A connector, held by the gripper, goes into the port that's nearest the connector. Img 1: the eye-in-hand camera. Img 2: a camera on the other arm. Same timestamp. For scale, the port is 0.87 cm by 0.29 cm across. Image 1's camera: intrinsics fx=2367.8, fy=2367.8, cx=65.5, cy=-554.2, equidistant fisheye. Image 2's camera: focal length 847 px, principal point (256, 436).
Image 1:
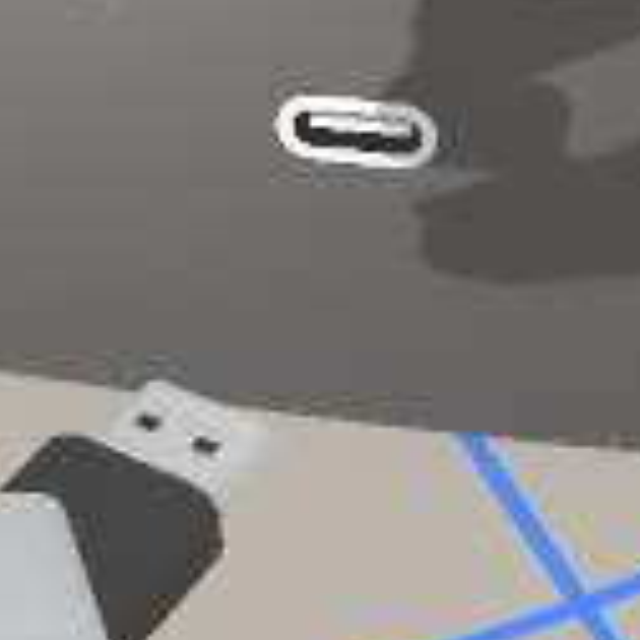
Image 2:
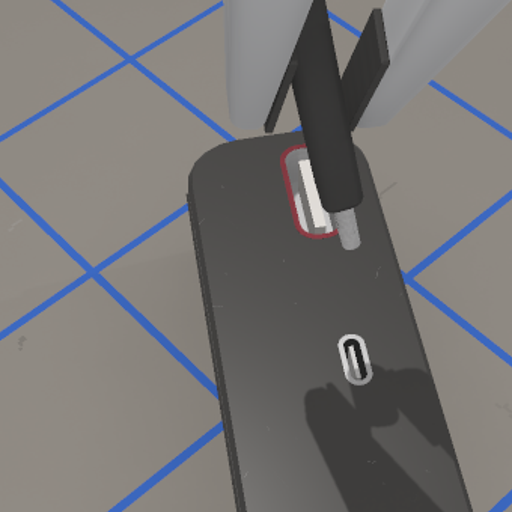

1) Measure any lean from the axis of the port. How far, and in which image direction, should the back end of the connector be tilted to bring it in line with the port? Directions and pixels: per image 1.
15° to the right

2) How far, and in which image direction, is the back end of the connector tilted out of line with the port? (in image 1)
15° to the left

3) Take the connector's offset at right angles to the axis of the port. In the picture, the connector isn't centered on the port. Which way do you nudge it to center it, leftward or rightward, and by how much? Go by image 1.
Rightward, 1 mm

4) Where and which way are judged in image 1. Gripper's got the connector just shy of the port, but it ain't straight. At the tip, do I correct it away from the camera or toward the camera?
Away

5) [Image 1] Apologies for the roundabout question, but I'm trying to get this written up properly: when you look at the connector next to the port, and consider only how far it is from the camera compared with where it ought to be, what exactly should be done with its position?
Move it closer to the camera

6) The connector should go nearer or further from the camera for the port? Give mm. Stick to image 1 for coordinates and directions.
Nearer, 3 mm.

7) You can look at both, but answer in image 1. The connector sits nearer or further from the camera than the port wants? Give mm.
Further, 3 mm.
